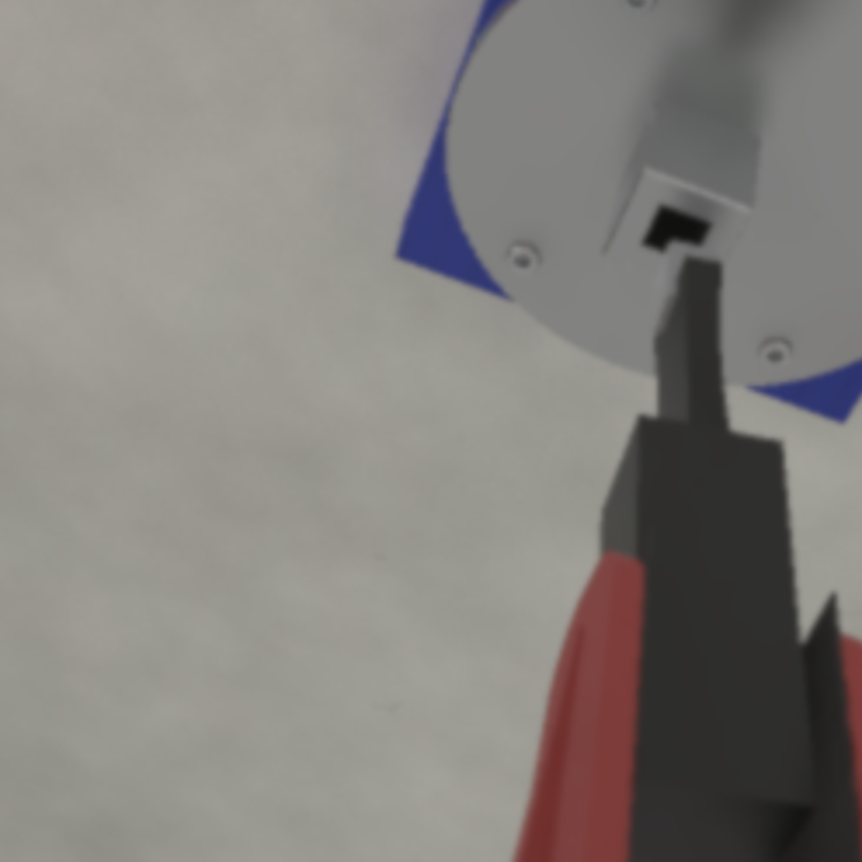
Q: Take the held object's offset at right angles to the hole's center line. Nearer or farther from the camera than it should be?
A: farther
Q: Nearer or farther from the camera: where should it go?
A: nearer
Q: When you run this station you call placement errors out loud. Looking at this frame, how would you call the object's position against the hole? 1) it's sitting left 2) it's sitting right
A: 2
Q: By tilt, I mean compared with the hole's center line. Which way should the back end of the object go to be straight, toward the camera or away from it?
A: Toward the camera, by 3°.
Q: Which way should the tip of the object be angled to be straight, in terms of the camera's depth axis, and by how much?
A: Away from the camera, 3°
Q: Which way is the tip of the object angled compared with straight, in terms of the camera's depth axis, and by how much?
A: Toward the camera, 3°
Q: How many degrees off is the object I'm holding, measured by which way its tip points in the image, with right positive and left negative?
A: -7°
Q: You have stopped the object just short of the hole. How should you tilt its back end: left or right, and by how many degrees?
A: Left, 7°
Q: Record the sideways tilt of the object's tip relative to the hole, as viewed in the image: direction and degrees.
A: Left, 7°
